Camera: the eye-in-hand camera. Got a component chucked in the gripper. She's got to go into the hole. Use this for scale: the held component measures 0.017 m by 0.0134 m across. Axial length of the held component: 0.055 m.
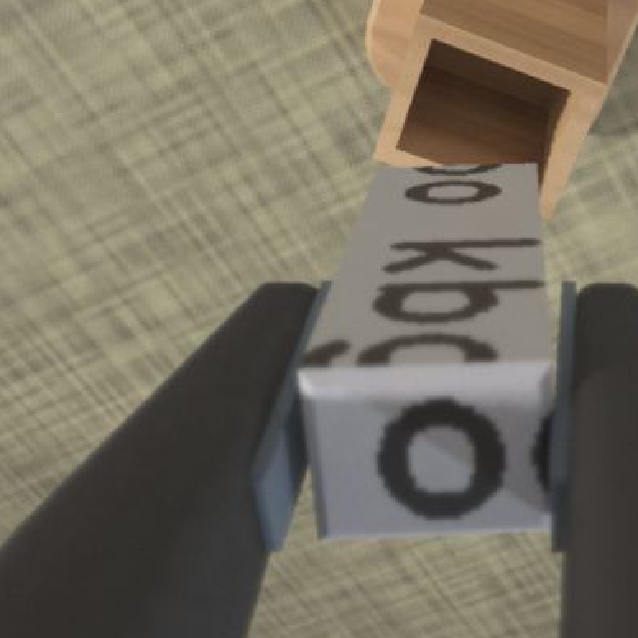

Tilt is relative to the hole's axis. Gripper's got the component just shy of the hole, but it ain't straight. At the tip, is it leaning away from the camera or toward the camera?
Away
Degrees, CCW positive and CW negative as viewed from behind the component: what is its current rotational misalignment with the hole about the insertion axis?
22°
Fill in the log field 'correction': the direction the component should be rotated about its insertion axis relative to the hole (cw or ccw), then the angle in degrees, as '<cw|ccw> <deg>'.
cw 22
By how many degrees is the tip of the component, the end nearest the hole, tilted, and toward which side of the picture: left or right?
2° to the left
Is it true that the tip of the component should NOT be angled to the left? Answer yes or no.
yes
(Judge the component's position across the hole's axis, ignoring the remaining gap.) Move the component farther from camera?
No
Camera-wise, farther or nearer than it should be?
Farther
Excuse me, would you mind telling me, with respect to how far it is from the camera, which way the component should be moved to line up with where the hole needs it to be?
Nearer the camera
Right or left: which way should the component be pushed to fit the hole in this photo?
It should be pushed to the right.
